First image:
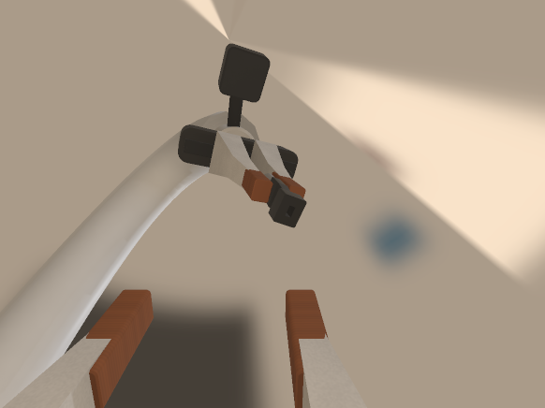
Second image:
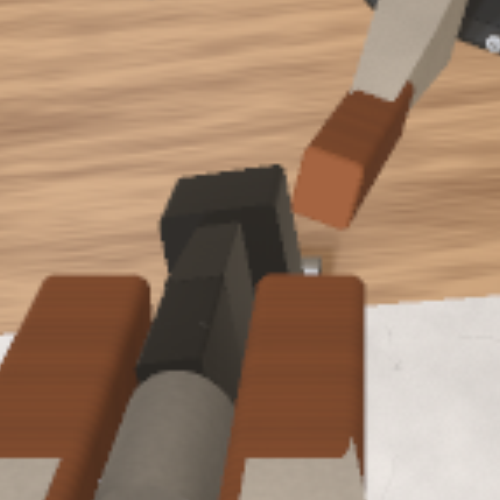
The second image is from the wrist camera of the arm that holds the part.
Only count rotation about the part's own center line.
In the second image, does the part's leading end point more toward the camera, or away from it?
away

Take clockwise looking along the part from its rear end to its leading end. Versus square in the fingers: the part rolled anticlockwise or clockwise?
anticlockwise

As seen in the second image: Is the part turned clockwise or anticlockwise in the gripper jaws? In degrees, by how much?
anticlockwise, 9°

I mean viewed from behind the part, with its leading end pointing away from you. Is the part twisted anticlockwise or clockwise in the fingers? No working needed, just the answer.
anticlockwise

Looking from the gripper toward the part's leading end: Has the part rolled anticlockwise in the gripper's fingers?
yes
